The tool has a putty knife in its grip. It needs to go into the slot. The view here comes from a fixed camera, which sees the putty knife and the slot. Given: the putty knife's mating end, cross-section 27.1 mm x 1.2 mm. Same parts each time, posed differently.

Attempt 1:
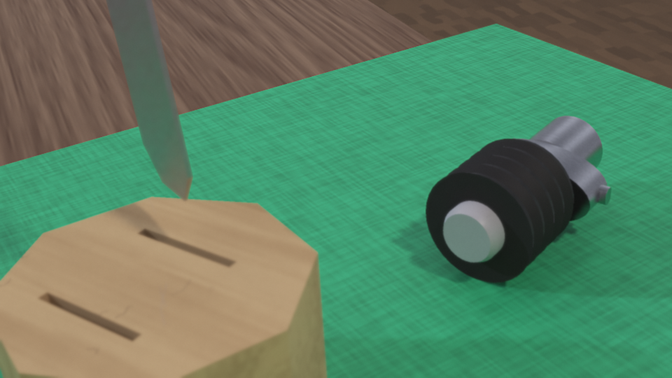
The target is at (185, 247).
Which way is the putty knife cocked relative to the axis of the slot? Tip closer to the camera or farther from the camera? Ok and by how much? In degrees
closer, 4 degrees
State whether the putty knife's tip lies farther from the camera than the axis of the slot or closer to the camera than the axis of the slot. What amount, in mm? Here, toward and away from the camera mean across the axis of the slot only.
farther, 3.0 mm
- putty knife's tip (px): (174, 191)
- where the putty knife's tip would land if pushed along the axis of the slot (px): (182, 240)
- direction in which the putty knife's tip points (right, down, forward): [0.14, 0.89, 0.44]

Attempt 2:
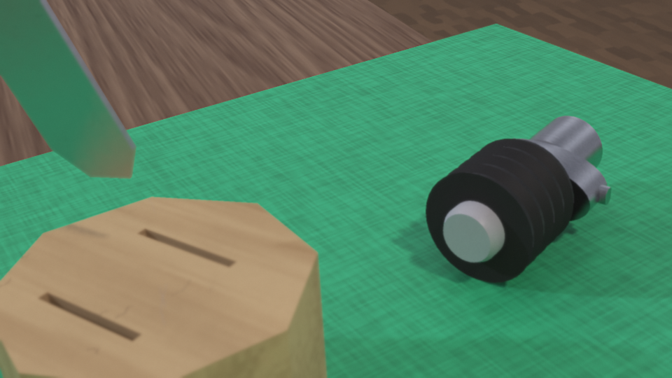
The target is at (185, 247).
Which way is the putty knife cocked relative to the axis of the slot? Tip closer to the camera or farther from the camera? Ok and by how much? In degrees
0 degrees
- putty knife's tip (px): (110, 176)
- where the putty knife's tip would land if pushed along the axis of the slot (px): (125, 252)
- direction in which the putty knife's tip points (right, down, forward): [0.37, 0.76, 0.54]

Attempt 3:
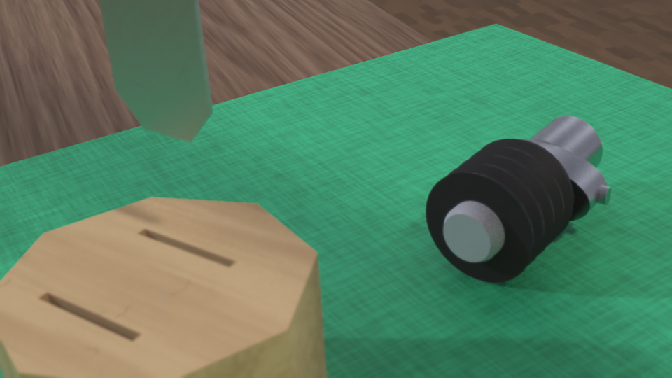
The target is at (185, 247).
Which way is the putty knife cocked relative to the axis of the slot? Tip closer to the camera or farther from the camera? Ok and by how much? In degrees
0 degrees
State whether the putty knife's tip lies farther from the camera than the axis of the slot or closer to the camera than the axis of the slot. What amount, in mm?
0.0 mm
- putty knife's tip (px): (167, 135)
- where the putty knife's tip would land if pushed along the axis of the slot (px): (185, 247)
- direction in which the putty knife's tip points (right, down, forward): [0.05, 0.87, 0.49]

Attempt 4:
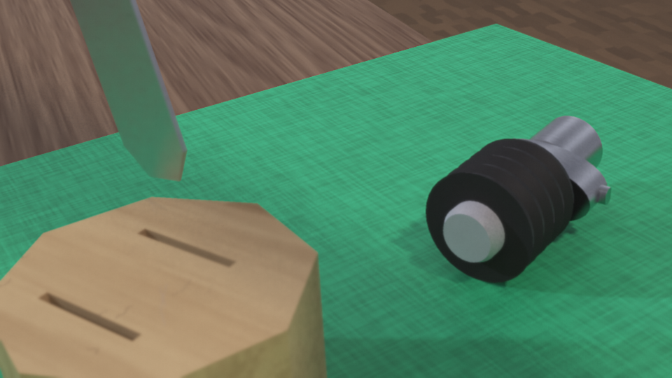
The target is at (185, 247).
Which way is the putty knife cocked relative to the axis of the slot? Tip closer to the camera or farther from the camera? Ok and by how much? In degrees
closer, 11 degrees
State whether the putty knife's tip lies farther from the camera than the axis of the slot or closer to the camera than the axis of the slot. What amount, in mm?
farther, 16.6 mm
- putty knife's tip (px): (164, 178)
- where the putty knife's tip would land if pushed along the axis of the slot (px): (170, 213)
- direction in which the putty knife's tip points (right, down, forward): [0.26, 0.90, 0.34]

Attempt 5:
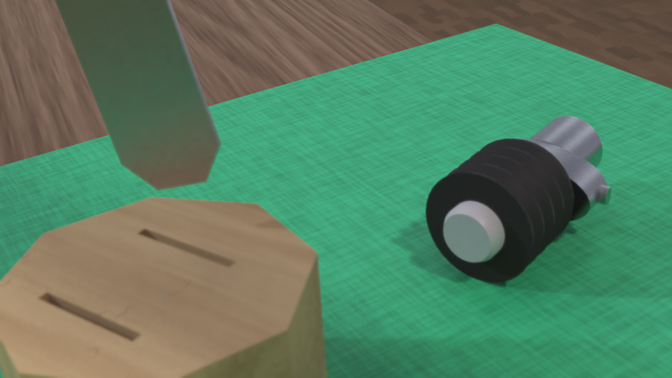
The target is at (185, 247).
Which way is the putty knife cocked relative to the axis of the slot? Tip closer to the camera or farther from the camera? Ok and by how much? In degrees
closer, 12 degrees
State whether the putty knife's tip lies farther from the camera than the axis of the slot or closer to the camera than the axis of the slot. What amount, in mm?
farther, 7.5 mm
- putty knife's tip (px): (182, 185)
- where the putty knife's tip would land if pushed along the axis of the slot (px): (188, 229)
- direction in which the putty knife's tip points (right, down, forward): [0.29, 0.90, 0.32]

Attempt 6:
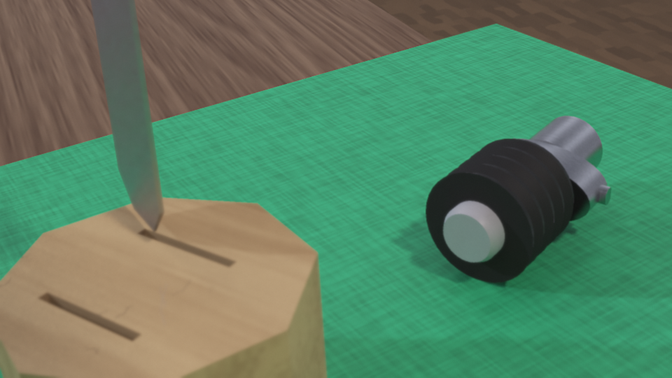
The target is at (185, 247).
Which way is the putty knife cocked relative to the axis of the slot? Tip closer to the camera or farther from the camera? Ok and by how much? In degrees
closer, 1 degree
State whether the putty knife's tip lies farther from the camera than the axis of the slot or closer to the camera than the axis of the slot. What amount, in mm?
farther, 11.2 mm
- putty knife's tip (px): (144, 219)
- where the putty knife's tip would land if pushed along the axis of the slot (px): (146, 228)
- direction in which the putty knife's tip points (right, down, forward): [0.03, 0.89, 0.46]

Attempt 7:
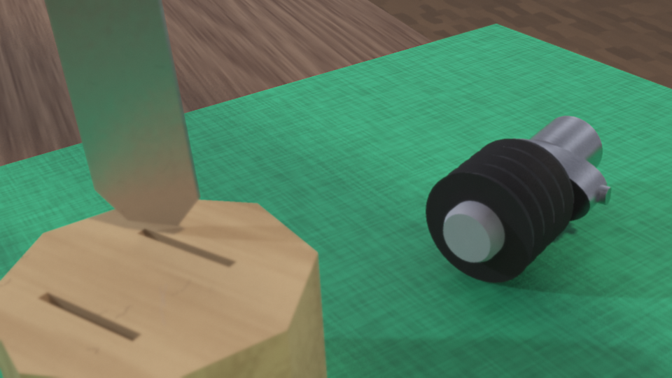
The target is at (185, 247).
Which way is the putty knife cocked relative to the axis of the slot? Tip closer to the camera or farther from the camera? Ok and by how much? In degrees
0 degrees
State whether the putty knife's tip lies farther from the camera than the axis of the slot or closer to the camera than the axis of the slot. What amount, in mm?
farther, 8.0 mm
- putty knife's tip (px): (153, 222)
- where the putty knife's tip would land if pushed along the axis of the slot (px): (155, 234)
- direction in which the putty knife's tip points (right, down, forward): [0.09, 0.86, 0.50]

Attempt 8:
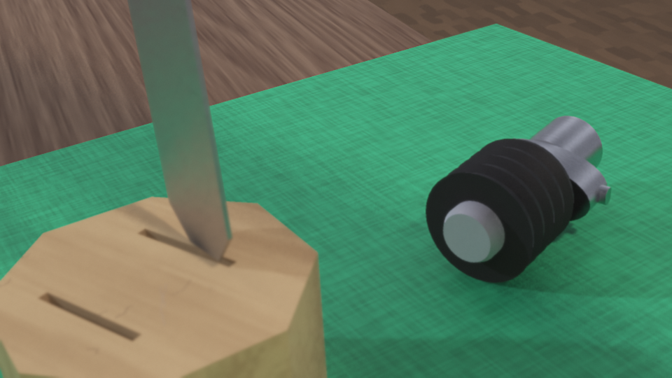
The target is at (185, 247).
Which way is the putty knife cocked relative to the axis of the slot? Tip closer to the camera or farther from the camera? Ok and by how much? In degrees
closer, 5 degrees
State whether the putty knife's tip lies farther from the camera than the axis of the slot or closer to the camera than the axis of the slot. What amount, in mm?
closer, 4.5 mm
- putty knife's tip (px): (205, 250)
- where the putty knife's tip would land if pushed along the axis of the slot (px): (205, 254)
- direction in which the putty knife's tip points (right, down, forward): [0.11, 0.90, 0.42]
